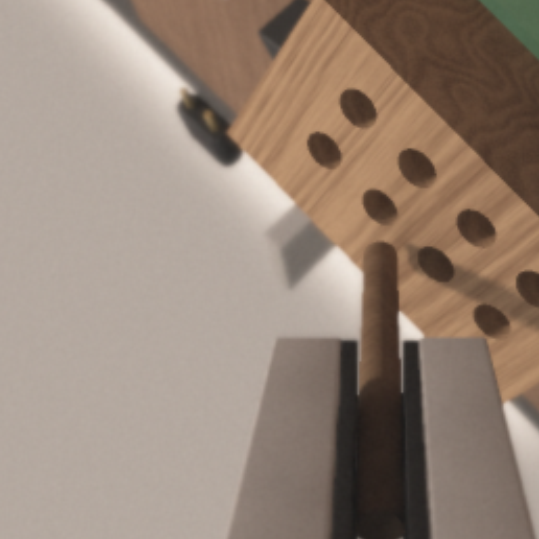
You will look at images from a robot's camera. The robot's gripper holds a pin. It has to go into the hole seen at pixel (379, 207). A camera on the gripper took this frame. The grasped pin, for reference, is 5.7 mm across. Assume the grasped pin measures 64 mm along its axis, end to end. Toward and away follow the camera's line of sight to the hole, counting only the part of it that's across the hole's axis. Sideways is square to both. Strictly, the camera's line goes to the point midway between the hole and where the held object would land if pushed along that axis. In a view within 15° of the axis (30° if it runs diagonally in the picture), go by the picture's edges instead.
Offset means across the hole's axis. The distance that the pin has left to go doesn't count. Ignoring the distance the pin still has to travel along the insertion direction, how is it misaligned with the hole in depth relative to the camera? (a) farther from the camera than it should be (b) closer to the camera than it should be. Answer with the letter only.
a
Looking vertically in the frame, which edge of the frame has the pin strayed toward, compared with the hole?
The bottom edge
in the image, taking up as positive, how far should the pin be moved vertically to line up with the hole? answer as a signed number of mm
+6 mm
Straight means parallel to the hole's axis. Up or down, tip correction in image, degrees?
Down 19°
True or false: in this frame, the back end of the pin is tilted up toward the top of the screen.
False
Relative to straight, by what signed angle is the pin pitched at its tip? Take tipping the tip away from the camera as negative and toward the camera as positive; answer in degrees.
-32°
